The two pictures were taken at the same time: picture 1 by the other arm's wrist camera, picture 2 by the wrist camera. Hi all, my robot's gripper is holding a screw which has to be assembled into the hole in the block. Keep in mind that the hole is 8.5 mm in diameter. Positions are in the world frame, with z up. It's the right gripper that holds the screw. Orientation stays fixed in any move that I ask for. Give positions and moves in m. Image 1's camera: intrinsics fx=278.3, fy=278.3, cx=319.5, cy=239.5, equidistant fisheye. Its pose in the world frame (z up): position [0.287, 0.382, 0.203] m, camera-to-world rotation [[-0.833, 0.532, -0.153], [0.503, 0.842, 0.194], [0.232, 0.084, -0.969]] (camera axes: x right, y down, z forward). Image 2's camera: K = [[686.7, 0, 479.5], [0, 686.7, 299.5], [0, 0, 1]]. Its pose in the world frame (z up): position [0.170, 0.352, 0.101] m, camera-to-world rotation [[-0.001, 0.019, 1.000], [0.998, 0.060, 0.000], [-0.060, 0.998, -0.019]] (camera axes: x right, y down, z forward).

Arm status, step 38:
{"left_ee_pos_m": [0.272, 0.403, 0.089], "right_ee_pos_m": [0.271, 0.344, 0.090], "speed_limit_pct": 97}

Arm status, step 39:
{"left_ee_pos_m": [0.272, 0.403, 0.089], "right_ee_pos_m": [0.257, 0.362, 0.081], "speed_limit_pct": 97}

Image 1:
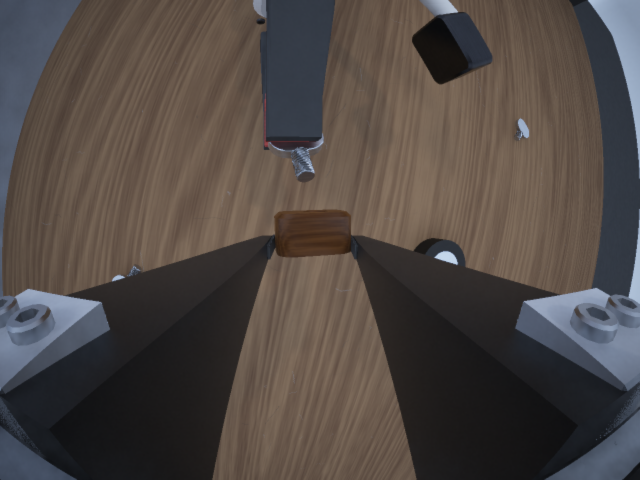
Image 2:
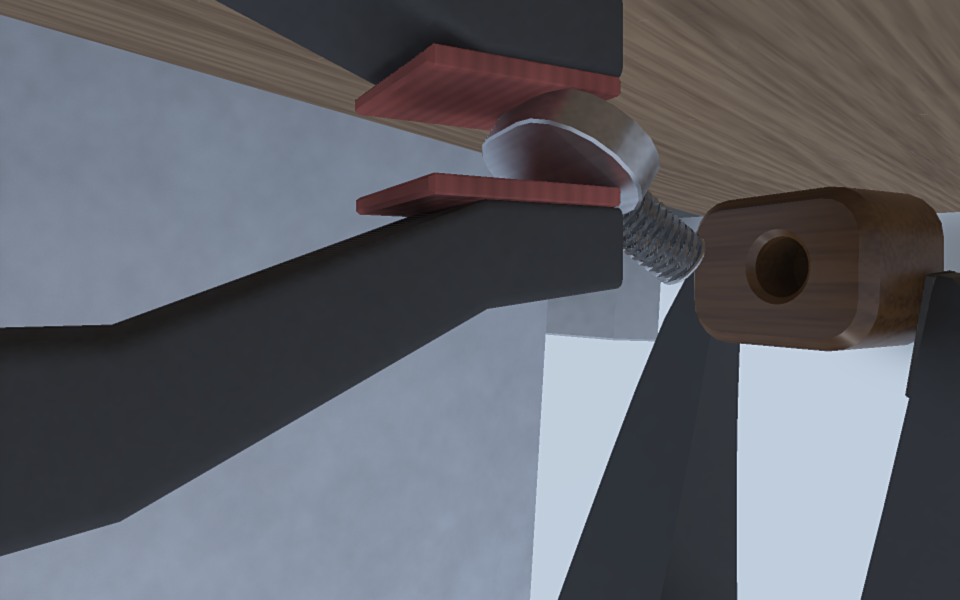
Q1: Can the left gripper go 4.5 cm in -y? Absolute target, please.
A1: [0.272, 0.358, 0.089]
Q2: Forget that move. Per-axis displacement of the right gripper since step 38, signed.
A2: [-0.014, 0.018, -0.009]
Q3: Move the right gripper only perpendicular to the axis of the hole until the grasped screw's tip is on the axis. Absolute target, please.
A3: [0.254, 0.364, 0.082]
